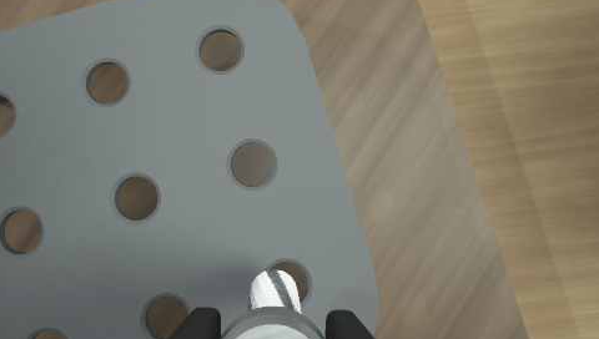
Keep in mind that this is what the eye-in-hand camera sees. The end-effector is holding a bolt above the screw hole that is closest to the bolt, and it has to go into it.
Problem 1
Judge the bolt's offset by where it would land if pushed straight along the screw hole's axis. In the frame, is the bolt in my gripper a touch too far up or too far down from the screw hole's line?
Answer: up

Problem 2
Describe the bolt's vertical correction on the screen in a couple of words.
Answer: Move it down

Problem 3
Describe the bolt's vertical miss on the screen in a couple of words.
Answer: Too far up

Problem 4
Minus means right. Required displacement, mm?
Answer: -1.9 mm
